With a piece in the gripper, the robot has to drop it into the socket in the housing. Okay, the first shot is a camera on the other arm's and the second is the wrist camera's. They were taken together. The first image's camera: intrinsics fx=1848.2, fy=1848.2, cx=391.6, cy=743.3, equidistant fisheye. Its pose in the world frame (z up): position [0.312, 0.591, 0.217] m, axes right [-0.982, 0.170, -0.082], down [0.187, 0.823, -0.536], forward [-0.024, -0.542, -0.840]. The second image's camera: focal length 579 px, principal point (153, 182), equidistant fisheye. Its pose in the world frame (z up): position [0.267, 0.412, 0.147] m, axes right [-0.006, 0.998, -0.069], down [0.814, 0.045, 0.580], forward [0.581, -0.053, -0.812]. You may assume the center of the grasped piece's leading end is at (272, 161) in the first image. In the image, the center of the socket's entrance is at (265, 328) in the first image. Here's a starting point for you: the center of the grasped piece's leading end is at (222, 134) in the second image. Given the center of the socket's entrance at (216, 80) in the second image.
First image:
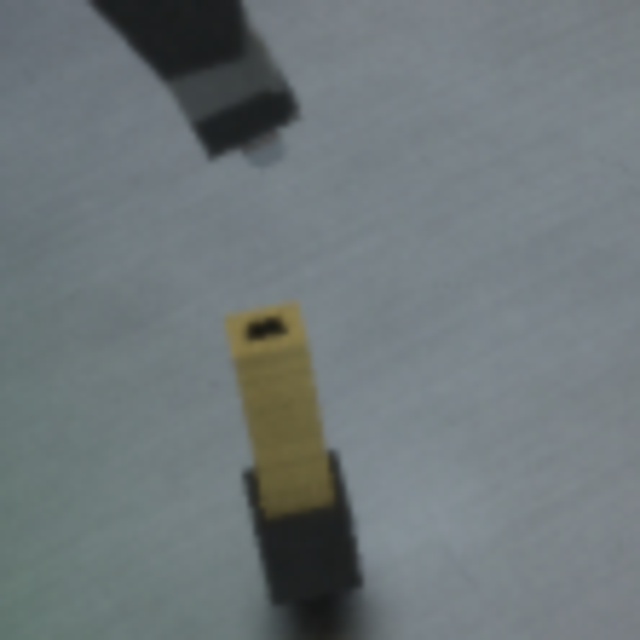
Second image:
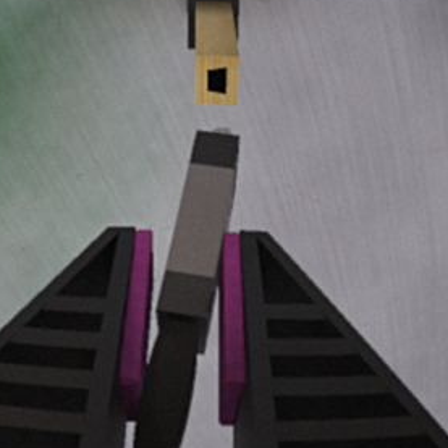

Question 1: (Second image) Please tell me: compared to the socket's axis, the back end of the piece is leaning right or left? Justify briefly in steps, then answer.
Leading end at (222, 134)
30 mm back along its center line: (182, 332)
If it were straight, that would be at (229, 290)
The difference has a component of 51.9 px left
At about 9.49 px/mm, that's 51.9 / 9.49 = 5.5 mm
Its back end leans asin(5.5 / 30) = 11° that way, so its leading end points right
So: left

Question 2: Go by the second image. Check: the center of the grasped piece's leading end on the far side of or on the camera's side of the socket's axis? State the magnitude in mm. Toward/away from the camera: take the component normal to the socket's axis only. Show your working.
The second image: leading end at (222, 134), socket at (216, 80)
The first image: leading end at (272, 161), socket at (265, 328)
Let g be the gap along the axis, d the offset away from the second image's camera, and s the offset to the right in the second image
s ≈ 0.3 mm
In the second image it looks 7.5 mm out along the axis: 0.43 g + 0.9 d = 7.5
In the first image it looks 19.7 mm out along the axis: 0.72 g - 0.08 d - 0.69 s = 19.7
Solving: g = 27.1 mm, d = -4.6 mm
So: camera's side, 4.6 mm

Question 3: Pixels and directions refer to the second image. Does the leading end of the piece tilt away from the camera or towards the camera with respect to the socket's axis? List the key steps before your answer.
If it were straight, the piece would be seen about 31° from end-on
It's seen about 48° from end-on
Its back end leans 48 - 31 = 17° away from the camera, so its leading end points towards the camera
So: towards
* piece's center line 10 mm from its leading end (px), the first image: (235, 97)
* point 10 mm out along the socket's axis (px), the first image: (254, 272)
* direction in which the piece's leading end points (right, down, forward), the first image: [0.40, 0.57, 0.72]
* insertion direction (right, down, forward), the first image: [0.08, 0.54, 0.84]
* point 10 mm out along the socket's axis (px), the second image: (218, 106)
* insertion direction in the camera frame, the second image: [0.07, -0.58, 0.81]
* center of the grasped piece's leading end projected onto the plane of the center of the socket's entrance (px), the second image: (217, 58)
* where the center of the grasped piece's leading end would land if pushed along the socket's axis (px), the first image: (299, 320)

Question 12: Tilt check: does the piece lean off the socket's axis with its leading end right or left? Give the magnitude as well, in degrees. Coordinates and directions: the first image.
right, 18 deg
